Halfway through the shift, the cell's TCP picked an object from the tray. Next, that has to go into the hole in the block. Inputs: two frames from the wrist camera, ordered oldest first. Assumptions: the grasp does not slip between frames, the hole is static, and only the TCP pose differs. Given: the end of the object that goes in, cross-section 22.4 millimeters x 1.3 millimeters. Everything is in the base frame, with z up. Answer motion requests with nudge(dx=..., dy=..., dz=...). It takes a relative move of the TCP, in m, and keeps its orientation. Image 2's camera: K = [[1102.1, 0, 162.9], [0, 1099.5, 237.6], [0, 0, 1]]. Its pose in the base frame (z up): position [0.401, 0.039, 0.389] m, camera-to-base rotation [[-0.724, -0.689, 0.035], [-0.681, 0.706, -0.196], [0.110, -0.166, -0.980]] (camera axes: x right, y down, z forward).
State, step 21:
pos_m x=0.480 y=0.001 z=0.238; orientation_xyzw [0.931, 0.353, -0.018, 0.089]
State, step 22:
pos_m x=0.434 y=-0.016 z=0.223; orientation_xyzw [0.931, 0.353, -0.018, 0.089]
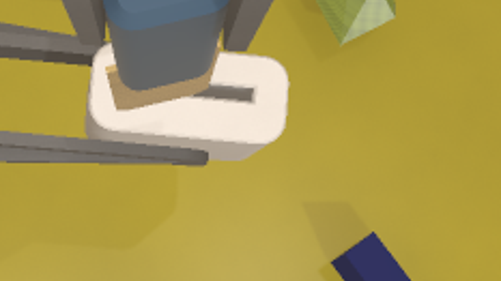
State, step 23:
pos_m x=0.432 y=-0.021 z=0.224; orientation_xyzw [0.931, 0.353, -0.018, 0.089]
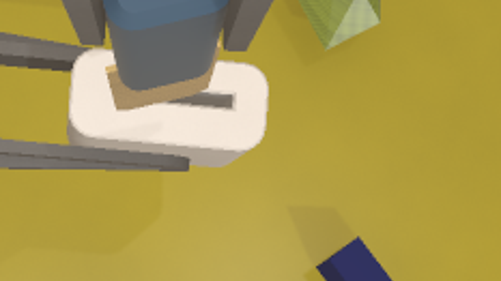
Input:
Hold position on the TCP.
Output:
nudge(dx=0.000, dy=0.000, dz=0.000)
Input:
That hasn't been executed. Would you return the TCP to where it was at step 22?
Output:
nudge(dx=0.002, dy=0.005, dz=-0.001)
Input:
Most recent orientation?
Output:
[0.931, 0.353, -0.018, 0.089]
